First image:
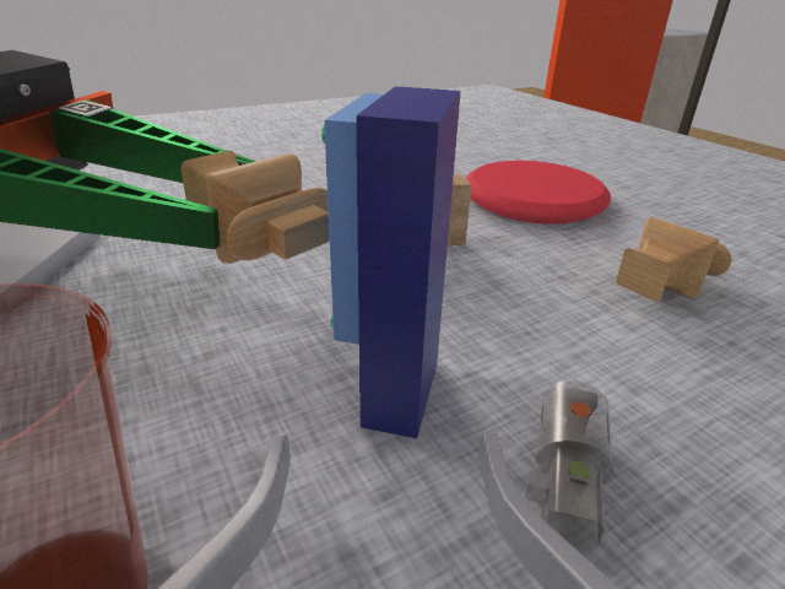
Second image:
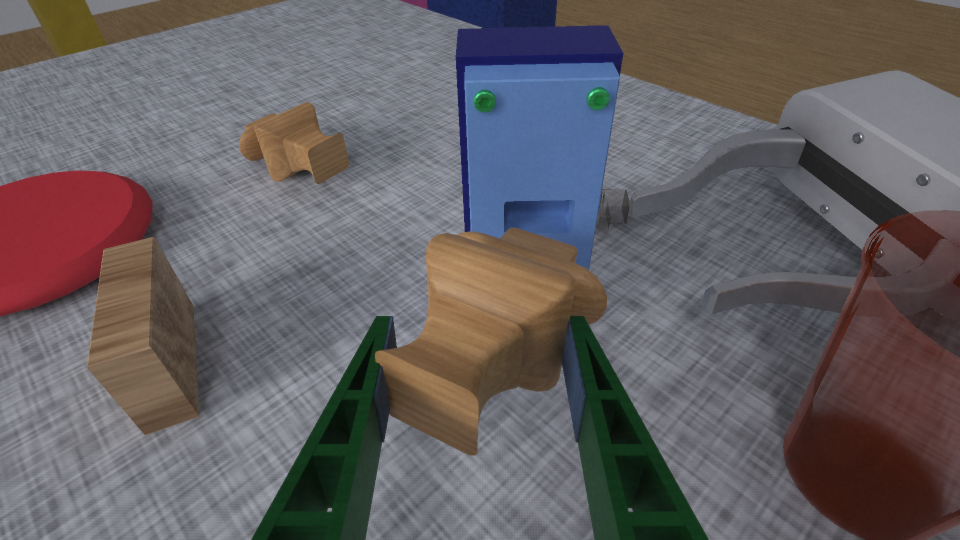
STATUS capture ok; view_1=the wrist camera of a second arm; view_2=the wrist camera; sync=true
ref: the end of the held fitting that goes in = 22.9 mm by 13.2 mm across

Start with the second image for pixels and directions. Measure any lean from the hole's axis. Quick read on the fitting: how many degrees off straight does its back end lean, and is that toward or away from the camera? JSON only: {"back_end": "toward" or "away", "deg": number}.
{"back_end": "toward", "deg": 9.8}
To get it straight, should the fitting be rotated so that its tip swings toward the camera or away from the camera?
Toward the camera
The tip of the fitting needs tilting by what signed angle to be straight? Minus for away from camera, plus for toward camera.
+9.8°
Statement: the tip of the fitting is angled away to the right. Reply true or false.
true
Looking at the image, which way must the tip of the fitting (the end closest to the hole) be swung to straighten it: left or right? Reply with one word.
left
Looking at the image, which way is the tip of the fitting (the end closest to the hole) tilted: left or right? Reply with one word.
right
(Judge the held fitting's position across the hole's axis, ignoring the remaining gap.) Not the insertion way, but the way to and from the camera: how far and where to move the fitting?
1.8 mm closer to the camera
